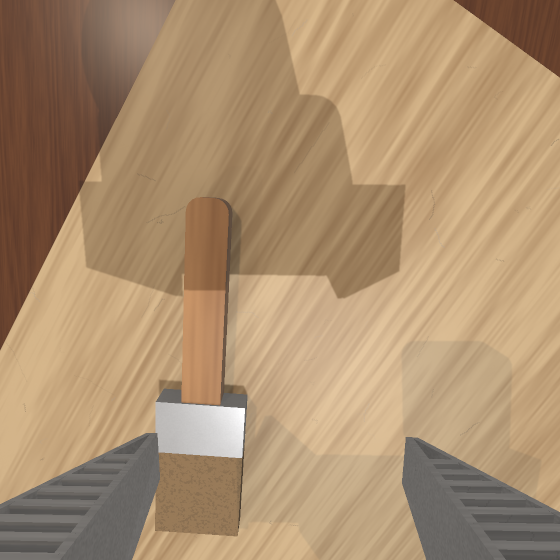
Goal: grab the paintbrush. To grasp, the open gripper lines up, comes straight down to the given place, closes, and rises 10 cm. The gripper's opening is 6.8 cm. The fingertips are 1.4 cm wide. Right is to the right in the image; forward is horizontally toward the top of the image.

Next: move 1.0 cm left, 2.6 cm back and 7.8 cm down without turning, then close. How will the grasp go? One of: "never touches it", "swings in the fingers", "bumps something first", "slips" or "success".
bumps something first

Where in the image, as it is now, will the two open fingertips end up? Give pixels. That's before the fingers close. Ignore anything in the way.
[191, 400] and [332, 402]

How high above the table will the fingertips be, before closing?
0.4 cm
